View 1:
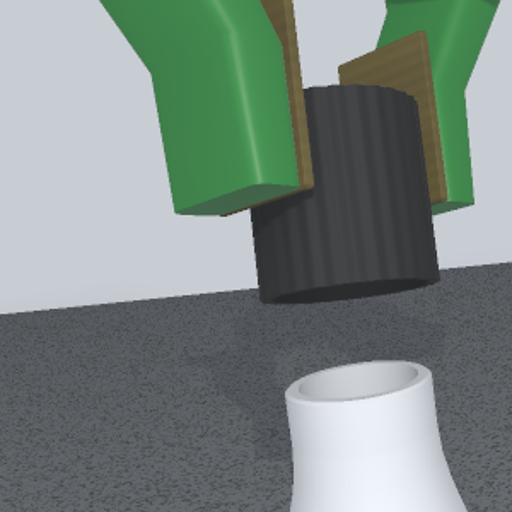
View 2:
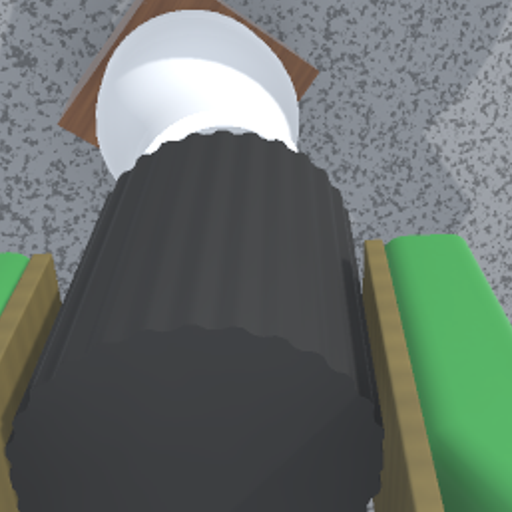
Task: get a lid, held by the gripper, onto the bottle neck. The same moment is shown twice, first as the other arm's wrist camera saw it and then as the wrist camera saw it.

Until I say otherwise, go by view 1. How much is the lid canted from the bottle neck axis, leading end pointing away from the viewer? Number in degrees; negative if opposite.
-15
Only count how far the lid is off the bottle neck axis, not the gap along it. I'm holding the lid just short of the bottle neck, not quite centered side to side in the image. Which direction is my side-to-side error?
Rightward.
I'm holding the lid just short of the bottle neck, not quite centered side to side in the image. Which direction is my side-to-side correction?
Leftward.
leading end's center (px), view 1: [351, 291]
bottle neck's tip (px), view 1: [358, 379]
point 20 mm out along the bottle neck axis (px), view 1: [344, 267]
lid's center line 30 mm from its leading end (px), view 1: [331, 123]
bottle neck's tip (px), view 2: [222, 194]
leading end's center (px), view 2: [227, 240]
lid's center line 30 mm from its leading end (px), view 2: [203, 451]
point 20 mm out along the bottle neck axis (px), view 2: [239, 255]
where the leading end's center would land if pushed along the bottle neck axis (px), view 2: [215, 195]
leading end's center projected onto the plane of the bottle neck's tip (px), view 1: [362, 378]
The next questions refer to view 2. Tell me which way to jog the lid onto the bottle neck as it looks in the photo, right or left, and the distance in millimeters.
Right, 0.9 millimeters
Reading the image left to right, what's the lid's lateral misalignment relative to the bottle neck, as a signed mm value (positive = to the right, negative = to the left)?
-0.9 mm
